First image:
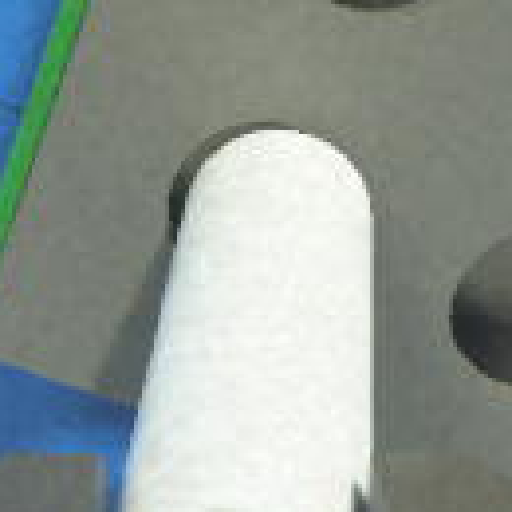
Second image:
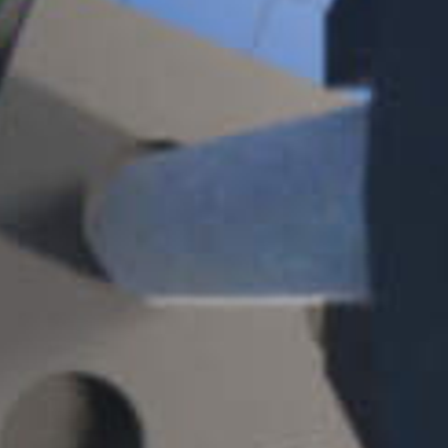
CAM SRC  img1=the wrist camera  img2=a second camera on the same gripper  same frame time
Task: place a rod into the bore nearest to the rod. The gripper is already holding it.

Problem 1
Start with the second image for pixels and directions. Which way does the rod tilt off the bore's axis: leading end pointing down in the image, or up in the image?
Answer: down

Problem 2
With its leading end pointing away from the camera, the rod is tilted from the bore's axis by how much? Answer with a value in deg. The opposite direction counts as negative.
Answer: 1

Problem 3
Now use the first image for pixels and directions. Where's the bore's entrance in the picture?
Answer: (260, 214)

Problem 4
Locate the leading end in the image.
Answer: (277, 221)

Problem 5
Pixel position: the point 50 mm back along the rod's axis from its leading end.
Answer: (250, 458)

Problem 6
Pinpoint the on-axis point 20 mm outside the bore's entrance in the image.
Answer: (263, 291)

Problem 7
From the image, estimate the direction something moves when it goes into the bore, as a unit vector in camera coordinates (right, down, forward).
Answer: [0.00, -0.45, 0.89]

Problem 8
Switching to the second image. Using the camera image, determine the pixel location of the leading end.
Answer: (164, 228)

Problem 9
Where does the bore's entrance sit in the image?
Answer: (156, 214)

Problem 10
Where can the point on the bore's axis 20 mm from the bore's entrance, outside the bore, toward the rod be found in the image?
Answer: (218, 216)

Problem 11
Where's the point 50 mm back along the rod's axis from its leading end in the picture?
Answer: (344, 206)

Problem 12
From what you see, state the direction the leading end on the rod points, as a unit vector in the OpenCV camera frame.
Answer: [-0.18, 0.05, 0.98]

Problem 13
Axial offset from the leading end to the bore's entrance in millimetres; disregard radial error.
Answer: 2.5 mm

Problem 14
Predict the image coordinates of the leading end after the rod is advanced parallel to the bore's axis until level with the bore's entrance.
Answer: (157, 227)

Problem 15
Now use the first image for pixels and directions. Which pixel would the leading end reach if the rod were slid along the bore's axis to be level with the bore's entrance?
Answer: (277, 212)
